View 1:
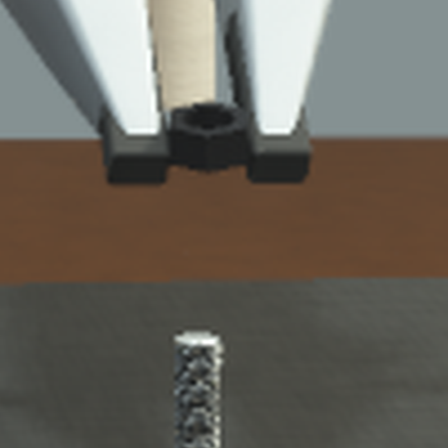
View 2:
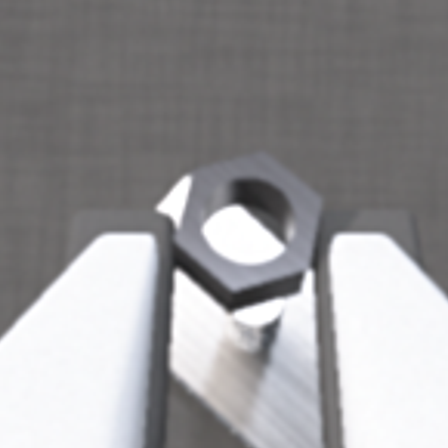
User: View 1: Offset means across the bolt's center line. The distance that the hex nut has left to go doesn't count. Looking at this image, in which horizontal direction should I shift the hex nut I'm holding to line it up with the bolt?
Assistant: To the left.

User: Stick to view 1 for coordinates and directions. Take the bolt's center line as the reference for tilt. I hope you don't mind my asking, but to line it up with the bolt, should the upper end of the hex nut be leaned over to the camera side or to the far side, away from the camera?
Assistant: Far side
